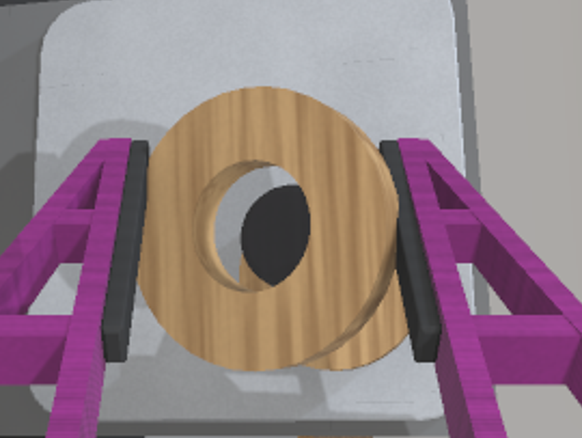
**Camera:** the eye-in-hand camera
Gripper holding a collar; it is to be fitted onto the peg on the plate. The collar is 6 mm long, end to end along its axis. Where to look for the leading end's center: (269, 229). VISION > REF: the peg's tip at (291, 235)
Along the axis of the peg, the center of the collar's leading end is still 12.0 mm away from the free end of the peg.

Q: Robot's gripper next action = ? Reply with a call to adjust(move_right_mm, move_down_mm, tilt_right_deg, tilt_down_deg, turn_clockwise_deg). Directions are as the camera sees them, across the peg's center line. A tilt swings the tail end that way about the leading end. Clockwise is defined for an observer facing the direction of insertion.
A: adjust(0.7, -1.2, 14, -4, 0)
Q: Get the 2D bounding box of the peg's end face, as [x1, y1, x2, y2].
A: [246, 190, 336, 280]
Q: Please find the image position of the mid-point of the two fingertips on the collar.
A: (263, 155)
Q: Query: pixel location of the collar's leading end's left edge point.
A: (154, 236)
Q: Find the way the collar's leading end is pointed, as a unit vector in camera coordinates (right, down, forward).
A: [0.45, 0.15, 0.88]
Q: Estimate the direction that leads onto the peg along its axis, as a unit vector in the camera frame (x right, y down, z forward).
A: [0.22, 0.25, 0.94]
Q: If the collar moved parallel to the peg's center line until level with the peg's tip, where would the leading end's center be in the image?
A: (286, 244)
